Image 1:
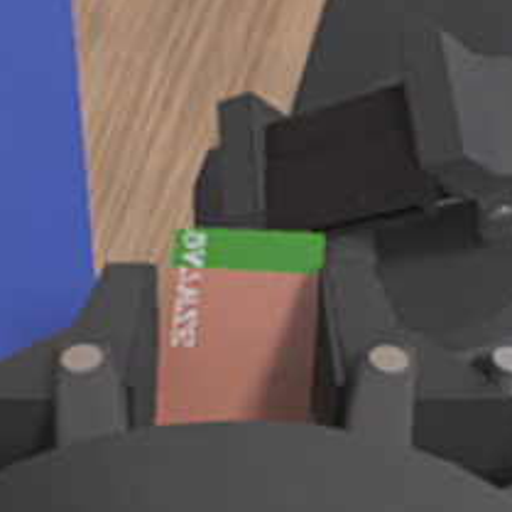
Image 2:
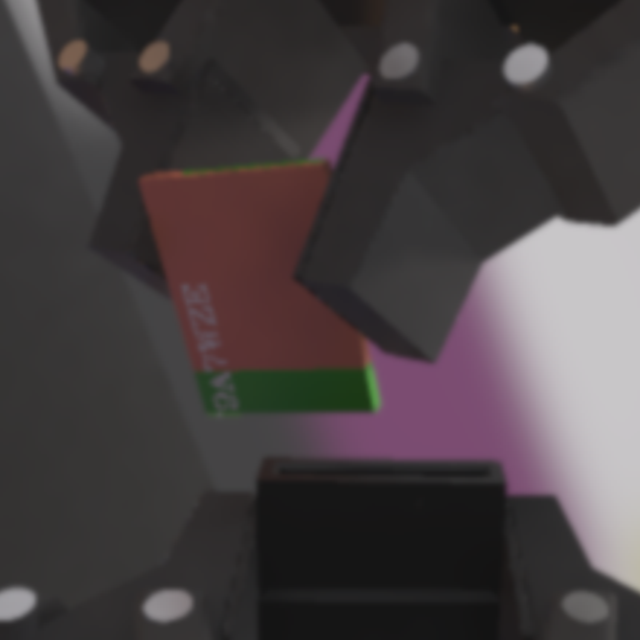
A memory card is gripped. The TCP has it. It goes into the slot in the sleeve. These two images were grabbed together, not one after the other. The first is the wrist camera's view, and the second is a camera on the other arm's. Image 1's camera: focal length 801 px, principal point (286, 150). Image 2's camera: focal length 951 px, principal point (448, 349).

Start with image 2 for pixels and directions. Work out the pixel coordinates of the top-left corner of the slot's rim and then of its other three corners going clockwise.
(280, 464), (484, 467), (486, 475), (277, 472)

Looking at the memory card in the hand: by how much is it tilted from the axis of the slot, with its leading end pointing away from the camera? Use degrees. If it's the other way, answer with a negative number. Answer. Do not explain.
+8

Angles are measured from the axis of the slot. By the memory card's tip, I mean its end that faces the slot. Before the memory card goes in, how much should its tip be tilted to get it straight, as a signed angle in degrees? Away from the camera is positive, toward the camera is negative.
-8°

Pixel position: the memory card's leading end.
(291, 410)

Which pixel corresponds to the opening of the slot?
(382, 469)

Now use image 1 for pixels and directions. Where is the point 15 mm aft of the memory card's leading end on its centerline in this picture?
(239, 327)

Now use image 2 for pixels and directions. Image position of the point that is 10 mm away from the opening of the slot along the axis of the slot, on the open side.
(384, 389)

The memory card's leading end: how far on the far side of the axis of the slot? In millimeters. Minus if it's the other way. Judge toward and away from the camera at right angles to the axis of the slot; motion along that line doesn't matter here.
+13

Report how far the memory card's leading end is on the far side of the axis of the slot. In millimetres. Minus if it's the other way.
+13

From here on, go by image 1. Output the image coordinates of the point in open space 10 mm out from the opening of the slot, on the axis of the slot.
(352, 283)

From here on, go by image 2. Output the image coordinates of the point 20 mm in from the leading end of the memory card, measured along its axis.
(255, 265)

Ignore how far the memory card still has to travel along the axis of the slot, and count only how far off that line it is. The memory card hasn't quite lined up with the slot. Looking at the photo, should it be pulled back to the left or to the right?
It should be pulled back to the right.

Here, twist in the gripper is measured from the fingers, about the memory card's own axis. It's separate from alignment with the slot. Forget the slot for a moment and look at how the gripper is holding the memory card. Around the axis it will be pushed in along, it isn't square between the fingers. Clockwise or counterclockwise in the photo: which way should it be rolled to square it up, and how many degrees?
clockwise, 14 degrees

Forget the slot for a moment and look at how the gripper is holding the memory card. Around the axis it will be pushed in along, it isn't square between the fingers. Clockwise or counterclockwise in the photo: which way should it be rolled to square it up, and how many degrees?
clockwise, 14 degrees

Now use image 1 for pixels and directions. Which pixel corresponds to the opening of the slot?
(349, 226)

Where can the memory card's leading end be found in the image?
(249, 231)

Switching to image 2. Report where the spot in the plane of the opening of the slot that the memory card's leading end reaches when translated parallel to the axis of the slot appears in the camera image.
(291, 432)

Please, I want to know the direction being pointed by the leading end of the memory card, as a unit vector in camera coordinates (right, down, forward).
[0.15, 0.90, 0.41]

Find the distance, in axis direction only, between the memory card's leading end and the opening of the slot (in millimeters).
3 mm

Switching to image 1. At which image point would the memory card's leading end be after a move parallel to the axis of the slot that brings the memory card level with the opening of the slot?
(249, 214)

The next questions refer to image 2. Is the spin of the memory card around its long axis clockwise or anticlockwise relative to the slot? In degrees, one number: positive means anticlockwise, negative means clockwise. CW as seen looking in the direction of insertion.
-19

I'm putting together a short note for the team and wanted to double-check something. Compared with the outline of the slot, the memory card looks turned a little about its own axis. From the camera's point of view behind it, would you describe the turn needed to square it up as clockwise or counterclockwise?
Counterclockwise

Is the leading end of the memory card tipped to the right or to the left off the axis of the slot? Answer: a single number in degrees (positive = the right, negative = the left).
+12

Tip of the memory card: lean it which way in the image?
Left

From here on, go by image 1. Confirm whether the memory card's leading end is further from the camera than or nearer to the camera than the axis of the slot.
Nearer

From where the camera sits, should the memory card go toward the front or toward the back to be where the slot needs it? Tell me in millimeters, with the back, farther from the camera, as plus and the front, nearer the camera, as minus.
+5 mm

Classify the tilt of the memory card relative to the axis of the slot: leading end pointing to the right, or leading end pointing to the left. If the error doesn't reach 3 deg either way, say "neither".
Right

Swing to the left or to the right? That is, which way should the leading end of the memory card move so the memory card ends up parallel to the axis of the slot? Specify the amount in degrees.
Left, 6 deg
